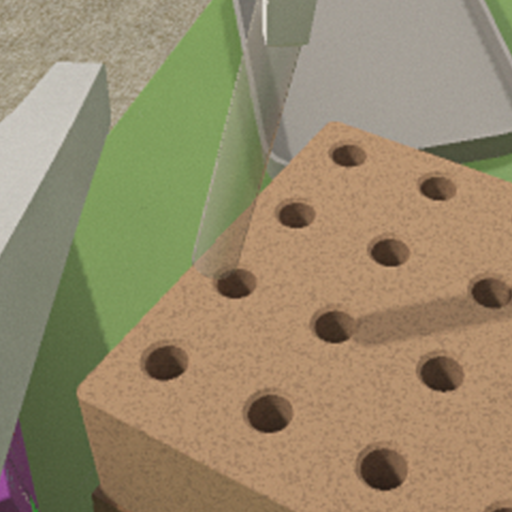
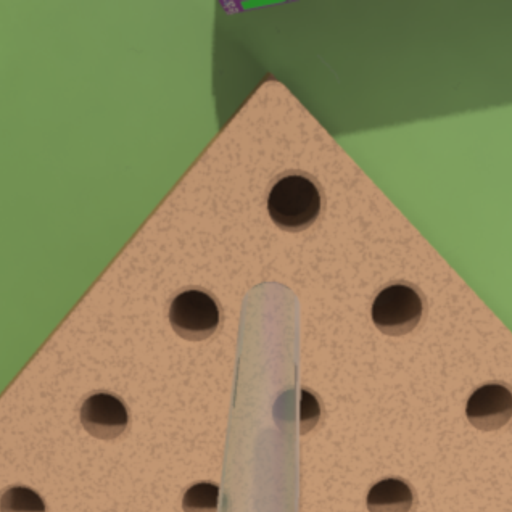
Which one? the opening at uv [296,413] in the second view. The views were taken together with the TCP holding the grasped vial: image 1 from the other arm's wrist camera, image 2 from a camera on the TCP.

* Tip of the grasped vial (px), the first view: (214, 263)
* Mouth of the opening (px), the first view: (335, 323)
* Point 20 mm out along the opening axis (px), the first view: (334, 280)
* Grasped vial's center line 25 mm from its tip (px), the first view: (232, 198)
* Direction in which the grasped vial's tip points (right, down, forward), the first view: [-0.27, 0.78, 0.57]
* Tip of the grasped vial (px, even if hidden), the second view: (270, 308)
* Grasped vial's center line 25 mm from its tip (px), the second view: (267, 365)
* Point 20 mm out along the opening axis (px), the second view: (298, 436)
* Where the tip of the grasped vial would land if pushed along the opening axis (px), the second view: (270, 277)
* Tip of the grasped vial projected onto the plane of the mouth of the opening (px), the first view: (225, 363)
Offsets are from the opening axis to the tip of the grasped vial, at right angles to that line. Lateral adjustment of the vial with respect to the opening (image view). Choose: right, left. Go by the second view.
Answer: Right
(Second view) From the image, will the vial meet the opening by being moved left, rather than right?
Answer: No
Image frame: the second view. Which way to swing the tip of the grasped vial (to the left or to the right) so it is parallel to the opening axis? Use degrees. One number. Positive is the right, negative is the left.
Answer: -1
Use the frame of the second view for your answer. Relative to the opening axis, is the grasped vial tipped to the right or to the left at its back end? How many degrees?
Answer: Left, 1°
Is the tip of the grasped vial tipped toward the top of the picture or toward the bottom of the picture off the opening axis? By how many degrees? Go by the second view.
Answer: Up, 15°
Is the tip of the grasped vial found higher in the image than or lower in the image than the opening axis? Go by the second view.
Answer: Higher
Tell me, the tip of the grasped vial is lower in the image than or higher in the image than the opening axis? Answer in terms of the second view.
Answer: Higher
